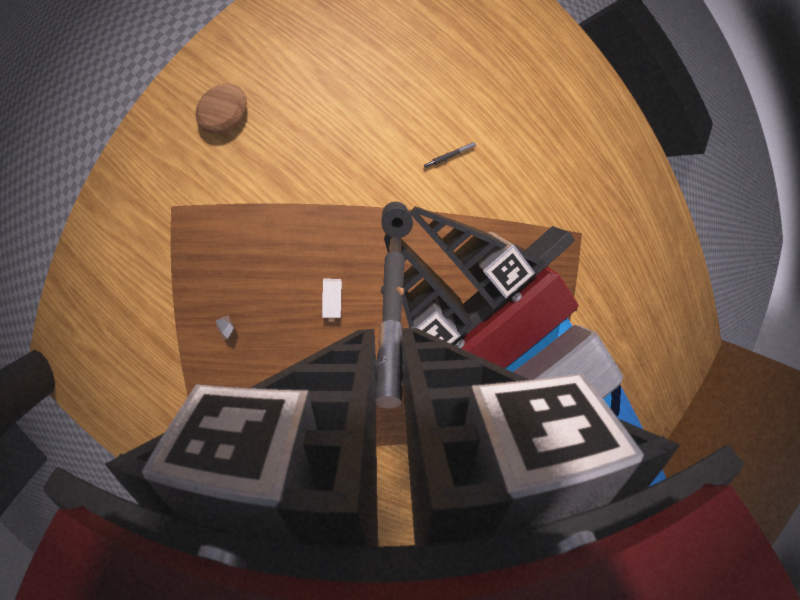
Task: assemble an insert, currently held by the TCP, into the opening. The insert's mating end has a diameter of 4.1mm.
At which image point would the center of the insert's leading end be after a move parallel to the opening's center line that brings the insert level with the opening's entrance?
(394, 234)

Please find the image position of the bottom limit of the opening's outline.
(397, 228)

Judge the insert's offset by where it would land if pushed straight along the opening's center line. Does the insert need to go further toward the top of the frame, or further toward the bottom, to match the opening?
Further toward the top

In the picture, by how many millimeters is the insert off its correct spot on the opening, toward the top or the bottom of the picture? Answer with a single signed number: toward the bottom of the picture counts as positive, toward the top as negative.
+4.6 mm

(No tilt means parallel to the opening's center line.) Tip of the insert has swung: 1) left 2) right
2

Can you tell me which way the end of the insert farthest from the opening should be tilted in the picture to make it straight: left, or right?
Right

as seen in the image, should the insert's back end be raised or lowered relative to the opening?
it should be raised.

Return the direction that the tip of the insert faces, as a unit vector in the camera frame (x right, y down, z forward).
[0.01, -0.68, 0.73]

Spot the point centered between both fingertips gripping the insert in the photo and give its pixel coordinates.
(388, 349)

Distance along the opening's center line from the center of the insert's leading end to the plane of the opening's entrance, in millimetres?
Hard to tell when looking along the axis: probably 3 to 17 mm. A side view would settle it.

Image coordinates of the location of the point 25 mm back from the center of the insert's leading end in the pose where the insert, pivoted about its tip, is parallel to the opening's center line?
(398, 260)

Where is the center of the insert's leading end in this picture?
(395, 240)

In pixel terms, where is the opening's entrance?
(397, 223)

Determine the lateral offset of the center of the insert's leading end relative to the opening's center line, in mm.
4.7
